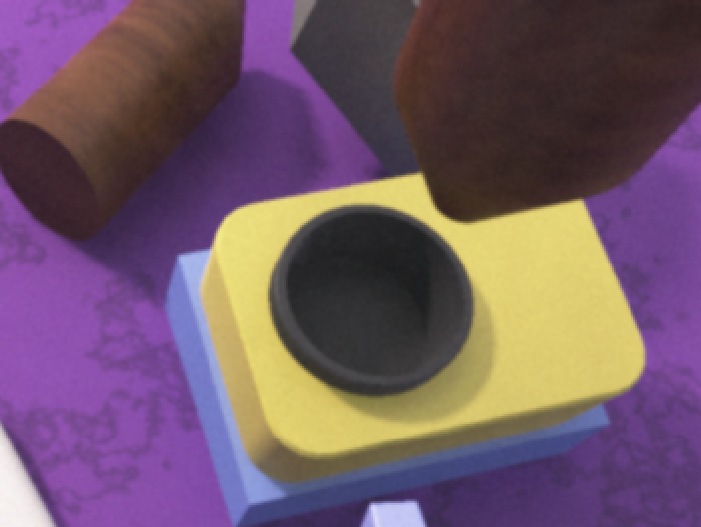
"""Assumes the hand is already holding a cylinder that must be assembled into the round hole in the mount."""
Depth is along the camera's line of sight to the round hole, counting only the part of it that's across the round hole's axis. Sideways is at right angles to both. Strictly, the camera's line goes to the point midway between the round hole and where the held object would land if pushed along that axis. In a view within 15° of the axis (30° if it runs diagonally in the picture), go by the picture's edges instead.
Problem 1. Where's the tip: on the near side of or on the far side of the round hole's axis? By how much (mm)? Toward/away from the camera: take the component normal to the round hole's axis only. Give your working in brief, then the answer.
Tip at (463, 196), round hole at (375, 291)
Gap along the axis ≈ 25.4 mm
Pushed straight in, it lands at (383, 290)
Its miss has a component of 5.8 px to the far side
Scale that way ≈ 5.42 px/mm
Offset = 5.8 / 5.42 = 1.1 mm
Answer: 1.1 mm to the far side
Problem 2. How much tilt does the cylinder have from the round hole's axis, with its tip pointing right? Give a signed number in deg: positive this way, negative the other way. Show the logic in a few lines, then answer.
Tip at (463, 196)
20 mm back along its center line: (540, 71)
If it were straight, that would be at (559, 81)
The difference has a component of 20.5 px left
At about 9.57 px/mm, that's 20.5 / 9.57 = 2.1 mm
Its rear end leans asin(2.1 / 20) = 6° that way, so its tip points right
Answer: 6
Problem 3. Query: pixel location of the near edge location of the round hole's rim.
(323, 354)
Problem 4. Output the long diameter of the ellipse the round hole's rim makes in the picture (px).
183
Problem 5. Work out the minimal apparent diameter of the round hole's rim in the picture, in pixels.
158
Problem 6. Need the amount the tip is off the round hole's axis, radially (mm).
1.4
